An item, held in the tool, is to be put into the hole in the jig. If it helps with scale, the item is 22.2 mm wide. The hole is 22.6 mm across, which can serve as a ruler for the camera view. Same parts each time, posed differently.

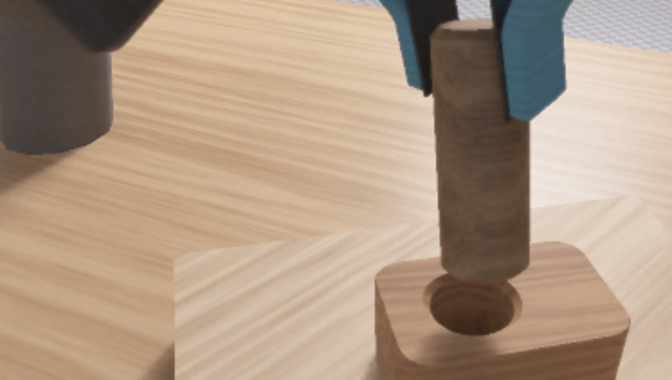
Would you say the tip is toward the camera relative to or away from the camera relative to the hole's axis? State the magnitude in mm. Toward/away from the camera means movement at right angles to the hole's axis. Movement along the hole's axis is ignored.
toward, 1.9 mm
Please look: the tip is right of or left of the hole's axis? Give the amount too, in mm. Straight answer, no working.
right, 2.4 mm
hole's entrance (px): [472, 301]

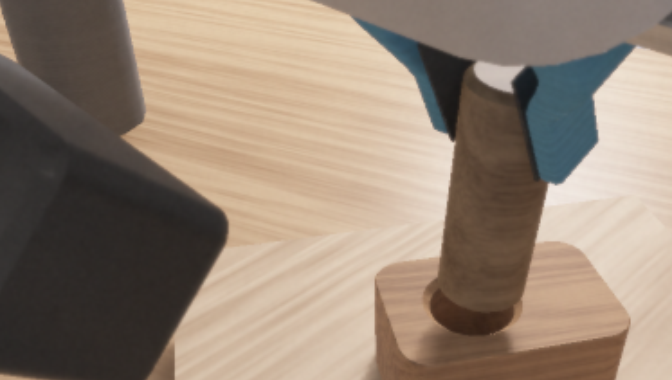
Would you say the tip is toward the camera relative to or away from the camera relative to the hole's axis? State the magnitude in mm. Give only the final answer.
toward, 2.4 mm
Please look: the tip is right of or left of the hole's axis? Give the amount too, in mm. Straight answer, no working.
right, 1.6 mm
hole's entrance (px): [472, 301]

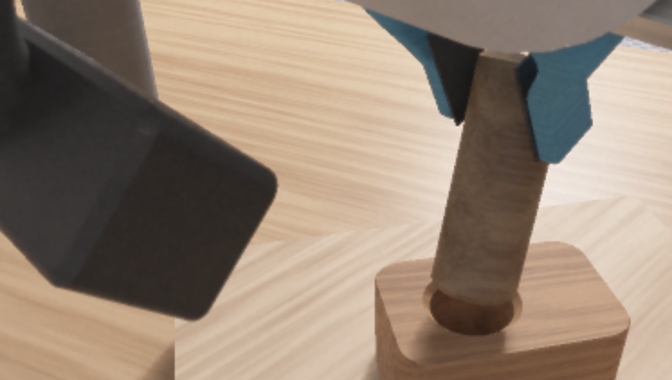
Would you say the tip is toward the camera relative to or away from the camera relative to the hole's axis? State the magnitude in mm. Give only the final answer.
toward, 3.9 mm
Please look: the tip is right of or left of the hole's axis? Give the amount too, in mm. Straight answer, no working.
left, 0.4 mm
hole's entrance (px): [472, 301]

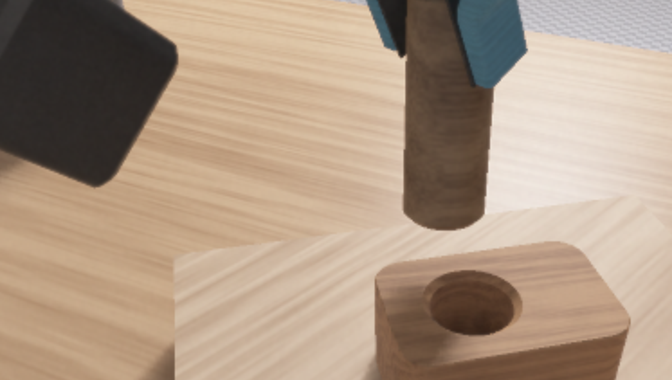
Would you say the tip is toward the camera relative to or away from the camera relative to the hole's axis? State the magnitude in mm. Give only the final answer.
away, 17.2 mm
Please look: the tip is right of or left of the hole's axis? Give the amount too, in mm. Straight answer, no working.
left, 9.5 mm
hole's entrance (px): [472, 301]

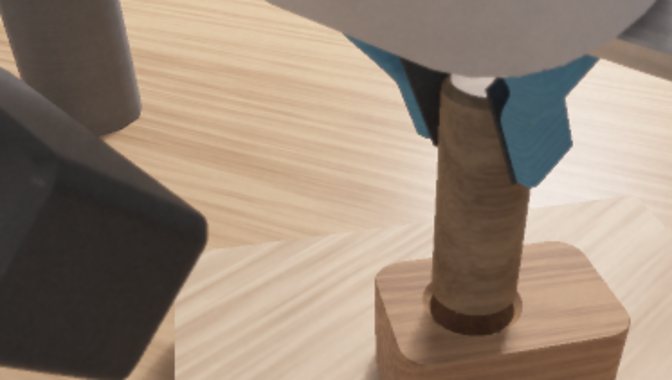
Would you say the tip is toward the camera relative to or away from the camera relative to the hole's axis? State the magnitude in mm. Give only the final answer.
0.0 mm
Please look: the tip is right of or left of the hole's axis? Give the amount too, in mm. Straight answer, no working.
0.0 mm
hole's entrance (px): [472, 301]
